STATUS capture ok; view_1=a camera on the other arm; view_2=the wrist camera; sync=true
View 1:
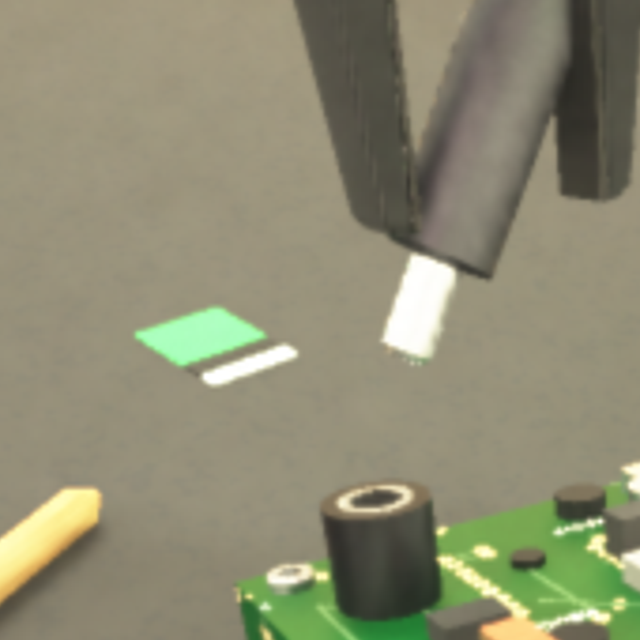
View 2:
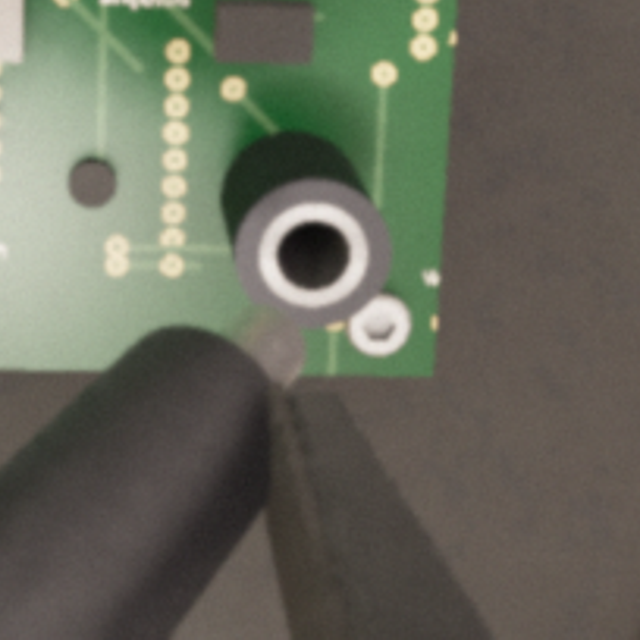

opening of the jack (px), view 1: (375, 499)
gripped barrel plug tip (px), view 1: (403, 358)
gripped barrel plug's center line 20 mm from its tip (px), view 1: (469, 173)
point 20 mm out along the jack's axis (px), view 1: (348, 316)
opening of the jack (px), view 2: (313, 255)
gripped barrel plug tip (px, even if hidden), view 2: (272, 337)
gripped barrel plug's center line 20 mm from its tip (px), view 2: (130, 497)
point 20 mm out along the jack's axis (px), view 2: (366, 386)
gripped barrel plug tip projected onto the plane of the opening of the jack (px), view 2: (247, 247)
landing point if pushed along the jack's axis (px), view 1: (420, 489)

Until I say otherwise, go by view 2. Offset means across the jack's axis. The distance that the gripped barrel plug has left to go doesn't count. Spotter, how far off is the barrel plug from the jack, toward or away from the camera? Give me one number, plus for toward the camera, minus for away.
+2.3 mm

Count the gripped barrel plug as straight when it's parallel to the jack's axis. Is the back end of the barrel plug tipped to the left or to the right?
left

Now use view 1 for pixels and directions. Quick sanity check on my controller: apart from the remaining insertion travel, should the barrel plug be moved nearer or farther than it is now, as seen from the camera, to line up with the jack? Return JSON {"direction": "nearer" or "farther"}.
{"direction": "nearer"}

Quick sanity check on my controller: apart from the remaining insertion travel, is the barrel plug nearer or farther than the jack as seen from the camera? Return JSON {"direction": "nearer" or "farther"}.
{"direction": "farther"}

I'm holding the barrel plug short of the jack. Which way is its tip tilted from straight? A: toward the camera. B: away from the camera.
A

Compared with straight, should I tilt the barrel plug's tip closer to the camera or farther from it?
Farther from the camera.
